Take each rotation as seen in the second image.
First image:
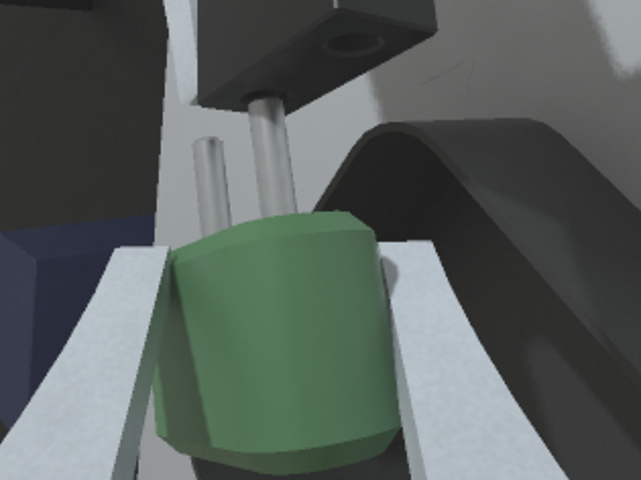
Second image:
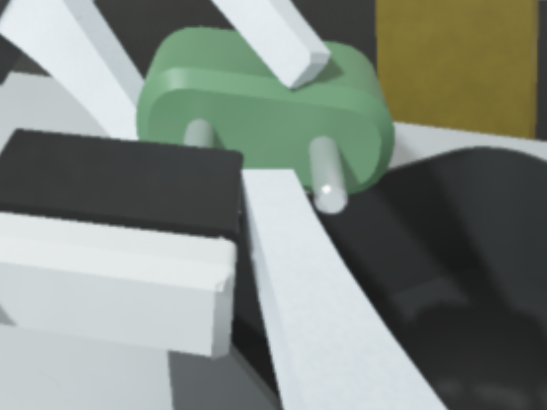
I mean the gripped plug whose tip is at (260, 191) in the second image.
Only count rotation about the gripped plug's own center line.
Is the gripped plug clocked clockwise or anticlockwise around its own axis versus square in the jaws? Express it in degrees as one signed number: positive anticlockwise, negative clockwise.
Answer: 28
